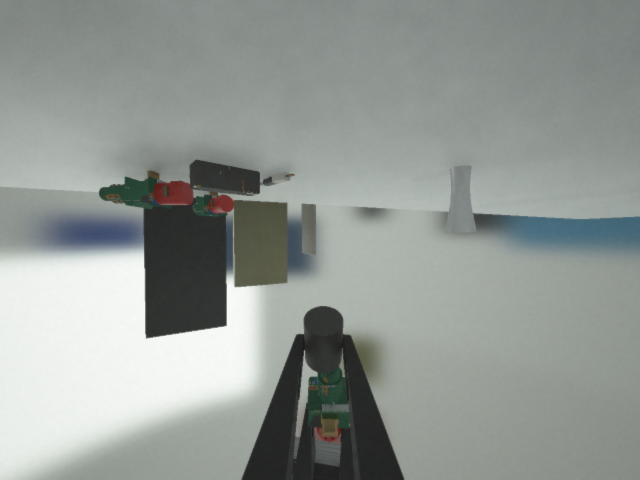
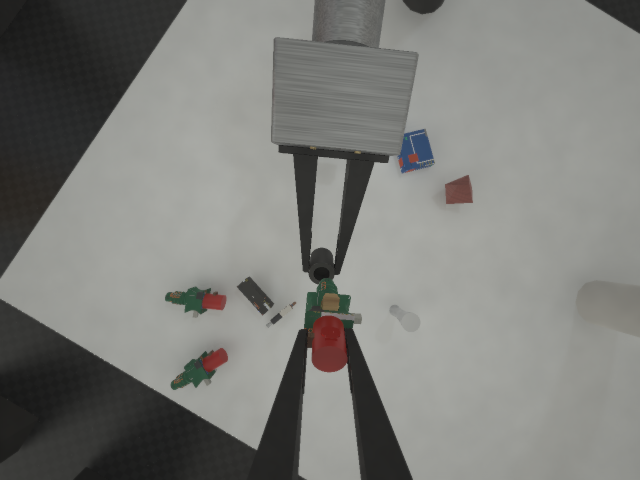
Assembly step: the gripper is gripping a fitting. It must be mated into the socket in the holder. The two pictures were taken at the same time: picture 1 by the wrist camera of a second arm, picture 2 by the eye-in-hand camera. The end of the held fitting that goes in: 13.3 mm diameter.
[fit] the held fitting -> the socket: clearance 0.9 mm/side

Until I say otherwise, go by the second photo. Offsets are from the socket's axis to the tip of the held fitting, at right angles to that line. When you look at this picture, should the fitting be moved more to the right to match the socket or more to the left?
left
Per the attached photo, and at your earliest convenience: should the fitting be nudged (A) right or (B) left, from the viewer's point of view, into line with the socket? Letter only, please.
B
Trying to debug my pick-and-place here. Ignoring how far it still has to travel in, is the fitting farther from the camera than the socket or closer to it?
Farther
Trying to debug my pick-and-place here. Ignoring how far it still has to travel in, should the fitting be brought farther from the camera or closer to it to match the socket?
Closer
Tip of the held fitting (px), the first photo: (330, 364)
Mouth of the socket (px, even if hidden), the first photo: (323, 356)
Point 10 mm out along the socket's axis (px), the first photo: (323, 366)
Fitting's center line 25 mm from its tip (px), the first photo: (329, 387)
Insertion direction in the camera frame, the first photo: [-0.01, -0.90, -0.43]
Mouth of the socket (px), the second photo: (321, 274)
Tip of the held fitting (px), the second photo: (326, 283)
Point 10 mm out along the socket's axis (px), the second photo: (321, 279)
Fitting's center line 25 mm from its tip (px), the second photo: (327, 301)
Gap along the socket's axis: 1.19 cm
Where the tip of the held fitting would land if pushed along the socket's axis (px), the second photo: (326, 276)
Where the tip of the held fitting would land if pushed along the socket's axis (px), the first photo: (330, 353)
